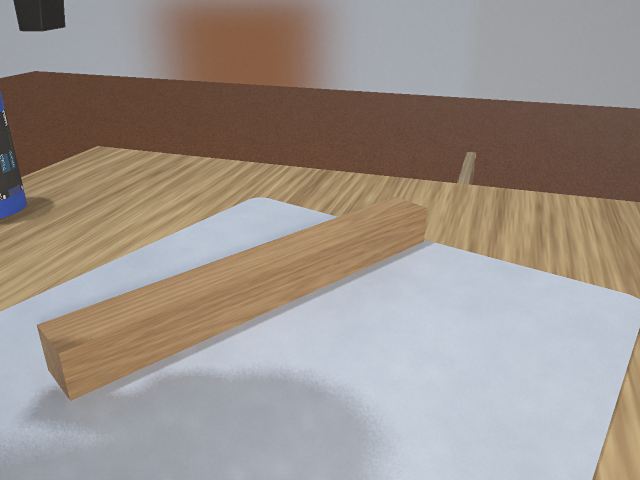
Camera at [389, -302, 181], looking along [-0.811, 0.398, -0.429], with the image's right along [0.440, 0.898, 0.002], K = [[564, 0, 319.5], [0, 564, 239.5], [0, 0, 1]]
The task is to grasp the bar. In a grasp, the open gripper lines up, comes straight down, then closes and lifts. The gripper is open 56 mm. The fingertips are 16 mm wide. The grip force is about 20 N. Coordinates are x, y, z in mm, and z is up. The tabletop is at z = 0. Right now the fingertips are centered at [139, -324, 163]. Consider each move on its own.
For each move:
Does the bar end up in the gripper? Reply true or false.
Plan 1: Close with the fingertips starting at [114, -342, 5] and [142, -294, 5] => false
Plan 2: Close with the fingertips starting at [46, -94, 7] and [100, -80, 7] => true
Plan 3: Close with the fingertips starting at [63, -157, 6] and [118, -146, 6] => true
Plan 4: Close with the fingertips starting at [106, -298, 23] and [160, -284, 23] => true
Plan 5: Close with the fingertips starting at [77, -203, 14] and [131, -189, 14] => true
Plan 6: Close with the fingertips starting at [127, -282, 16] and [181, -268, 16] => false
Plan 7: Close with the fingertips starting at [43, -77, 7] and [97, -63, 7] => true
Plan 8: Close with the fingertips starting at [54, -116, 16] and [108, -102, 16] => true
